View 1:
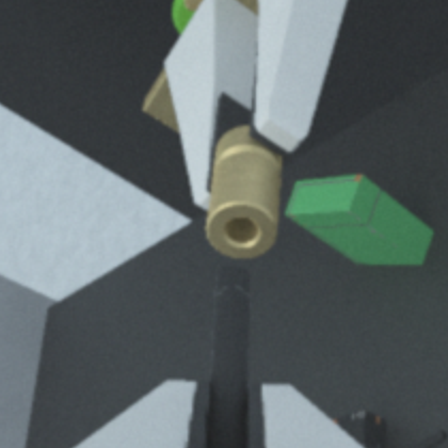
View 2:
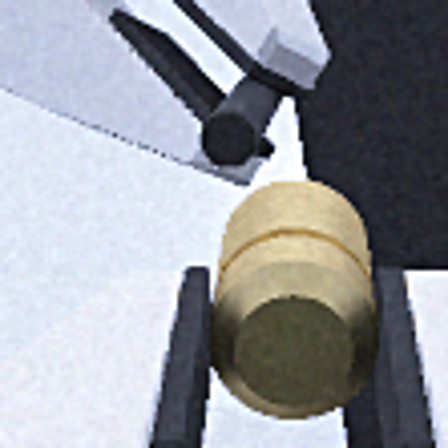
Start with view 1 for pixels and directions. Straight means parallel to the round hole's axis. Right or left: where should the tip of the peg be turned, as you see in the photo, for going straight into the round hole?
right

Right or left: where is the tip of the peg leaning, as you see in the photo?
left

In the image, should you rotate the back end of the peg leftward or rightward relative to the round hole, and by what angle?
Leftward, 2°

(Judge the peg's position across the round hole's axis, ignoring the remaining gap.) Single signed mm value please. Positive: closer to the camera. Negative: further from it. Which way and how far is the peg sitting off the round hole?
8.0

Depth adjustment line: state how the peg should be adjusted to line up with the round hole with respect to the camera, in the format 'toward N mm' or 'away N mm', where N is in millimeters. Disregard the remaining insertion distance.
away 8.0 mm

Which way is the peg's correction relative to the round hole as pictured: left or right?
Right

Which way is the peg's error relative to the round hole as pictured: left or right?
Left

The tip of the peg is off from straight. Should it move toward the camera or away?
away

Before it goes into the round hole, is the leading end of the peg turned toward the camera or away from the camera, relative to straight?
toward
